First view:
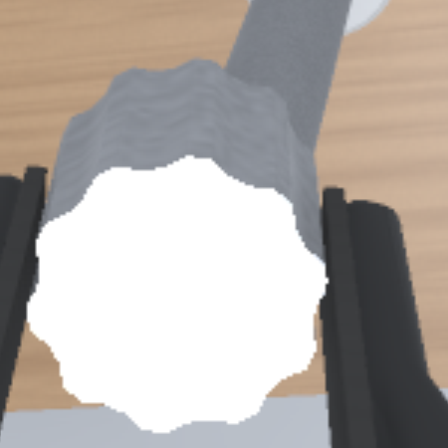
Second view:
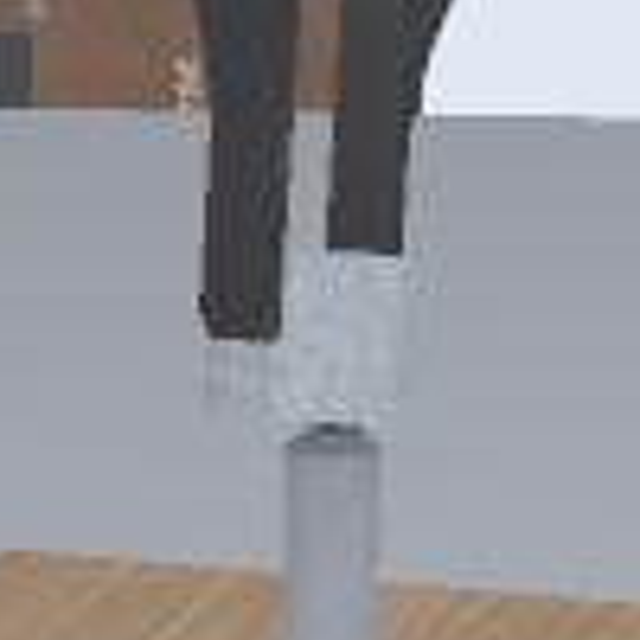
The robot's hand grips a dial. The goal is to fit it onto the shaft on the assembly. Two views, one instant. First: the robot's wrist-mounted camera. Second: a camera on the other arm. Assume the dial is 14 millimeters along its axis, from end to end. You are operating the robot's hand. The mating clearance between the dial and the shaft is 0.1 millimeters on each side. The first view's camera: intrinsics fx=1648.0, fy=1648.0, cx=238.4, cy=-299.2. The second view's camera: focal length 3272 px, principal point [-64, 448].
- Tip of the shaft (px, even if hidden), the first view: [241, 191]
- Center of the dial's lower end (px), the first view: [185, 182]
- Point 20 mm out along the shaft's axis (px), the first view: [182, 376]
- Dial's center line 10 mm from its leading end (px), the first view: [179, 262]
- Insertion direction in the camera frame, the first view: [0.16, -0.21, 0.97]
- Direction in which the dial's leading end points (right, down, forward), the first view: [0.00, -0.19, 0.98]
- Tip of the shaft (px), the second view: [334, 429]
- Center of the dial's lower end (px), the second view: [304, 417]
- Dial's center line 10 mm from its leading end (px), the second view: [312, 297]
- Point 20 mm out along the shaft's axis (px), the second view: [339, 191]
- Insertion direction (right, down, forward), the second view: [0.00, 0.98, 0.20]
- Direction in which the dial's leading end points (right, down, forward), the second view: [-0.06, 1.00, 0.06]
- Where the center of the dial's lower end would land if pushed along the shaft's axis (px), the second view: [304, 434]
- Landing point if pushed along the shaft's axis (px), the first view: [189, 171]

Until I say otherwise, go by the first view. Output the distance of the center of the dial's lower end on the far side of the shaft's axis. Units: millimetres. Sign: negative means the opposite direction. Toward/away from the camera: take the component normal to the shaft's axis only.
0

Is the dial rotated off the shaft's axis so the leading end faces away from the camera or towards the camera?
Away

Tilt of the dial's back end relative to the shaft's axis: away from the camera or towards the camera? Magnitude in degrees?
4° towards

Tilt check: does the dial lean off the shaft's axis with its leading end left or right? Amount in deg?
8° left

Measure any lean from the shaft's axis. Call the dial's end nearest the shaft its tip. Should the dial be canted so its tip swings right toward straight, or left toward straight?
Right

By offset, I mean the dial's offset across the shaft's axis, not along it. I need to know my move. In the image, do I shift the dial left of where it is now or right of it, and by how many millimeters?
Right of it, 4 mm

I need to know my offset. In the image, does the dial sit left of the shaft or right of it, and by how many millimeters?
Left of it, 4 mm

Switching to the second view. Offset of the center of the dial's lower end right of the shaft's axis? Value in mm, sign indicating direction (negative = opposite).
-2

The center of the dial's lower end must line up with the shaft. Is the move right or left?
Right
